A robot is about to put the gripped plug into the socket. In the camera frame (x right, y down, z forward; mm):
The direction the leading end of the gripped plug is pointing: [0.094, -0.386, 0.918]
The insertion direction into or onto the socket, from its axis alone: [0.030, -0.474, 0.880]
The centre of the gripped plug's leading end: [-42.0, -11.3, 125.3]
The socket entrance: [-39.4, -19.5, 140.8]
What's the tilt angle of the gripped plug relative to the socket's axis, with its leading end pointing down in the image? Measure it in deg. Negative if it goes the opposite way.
5

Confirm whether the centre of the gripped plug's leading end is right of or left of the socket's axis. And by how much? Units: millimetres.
Left, 2.0 mm

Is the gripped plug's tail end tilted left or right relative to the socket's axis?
Left
